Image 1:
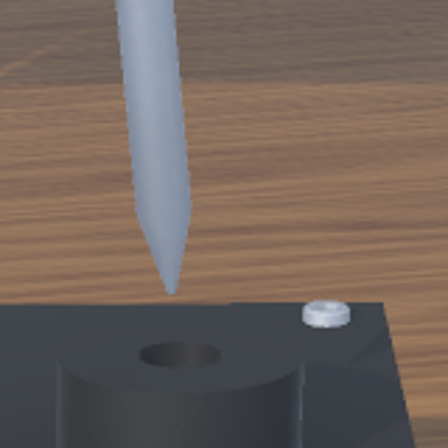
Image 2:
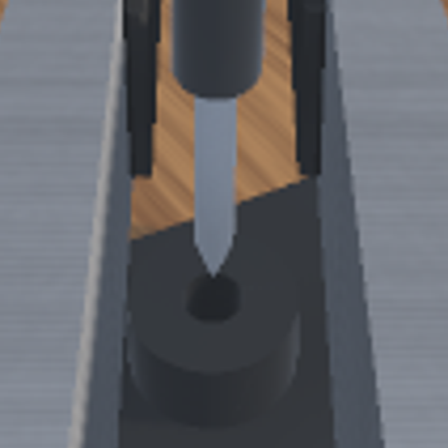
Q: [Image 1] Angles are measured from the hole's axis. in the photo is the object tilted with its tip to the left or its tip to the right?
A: right
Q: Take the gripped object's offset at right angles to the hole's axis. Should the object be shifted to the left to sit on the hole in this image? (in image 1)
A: No
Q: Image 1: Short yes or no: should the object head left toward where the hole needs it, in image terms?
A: No
